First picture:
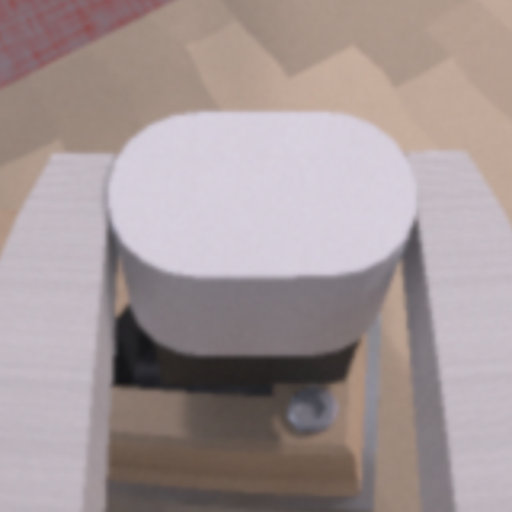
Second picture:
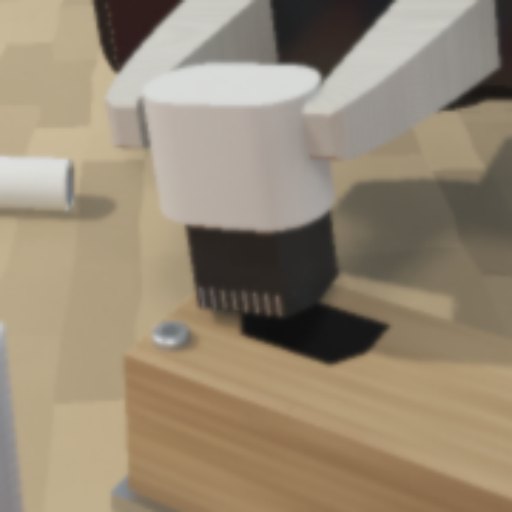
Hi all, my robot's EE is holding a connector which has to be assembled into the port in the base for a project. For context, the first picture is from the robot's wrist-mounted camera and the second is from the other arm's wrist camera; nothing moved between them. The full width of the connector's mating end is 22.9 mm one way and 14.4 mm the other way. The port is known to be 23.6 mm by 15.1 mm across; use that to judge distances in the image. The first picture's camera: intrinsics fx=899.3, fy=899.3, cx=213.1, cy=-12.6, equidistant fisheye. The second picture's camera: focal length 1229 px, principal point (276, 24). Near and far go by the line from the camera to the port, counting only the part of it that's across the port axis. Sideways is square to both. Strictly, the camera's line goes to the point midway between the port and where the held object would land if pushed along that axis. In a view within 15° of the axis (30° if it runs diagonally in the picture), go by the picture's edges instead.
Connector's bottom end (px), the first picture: (253, 333)
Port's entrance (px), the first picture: (190, 340)
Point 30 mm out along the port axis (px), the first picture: (138, 238)
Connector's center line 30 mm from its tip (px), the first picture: (260, 225)
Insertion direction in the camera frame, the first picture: [0.16, 0.69, 0.71]
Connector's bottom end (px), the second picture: (260, 291)
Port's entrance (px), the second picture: (307, 326)
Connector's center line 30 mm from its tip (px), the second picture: (236, 125)
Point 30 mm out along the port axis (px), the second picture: (310, 163)
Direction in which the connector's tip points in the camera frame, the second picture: [0.12, 0.95, 0.28]
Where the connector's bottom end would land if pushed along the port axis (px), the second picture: (259, 310)
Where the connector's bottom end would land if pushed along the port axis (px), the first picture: (257, 344)
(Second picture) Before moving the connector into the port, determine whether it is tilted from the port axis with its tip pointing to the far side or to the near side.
Near side
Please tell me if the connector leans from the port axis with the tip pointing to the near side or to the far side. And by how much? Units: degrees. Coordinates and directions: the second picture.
Near side, 4°
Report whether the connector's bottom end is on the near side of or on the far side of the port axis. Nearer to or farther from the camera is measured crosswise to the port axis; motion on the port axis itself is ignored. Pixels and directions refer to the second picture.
Far side
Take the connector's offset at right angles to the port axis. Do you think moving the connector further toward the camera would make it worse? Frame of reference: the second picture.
No
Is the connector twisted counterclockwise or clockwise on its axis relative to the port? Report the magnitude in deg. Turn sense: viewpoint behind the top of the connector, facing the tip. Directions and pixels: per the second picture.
Counterclockwise, 6°
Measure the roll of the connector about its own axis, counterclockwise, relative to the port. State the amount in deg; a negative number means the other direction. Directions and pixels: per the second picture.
6
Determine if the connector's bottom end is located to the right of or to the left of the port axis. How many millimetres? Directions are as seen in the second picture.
Left, 8 mm
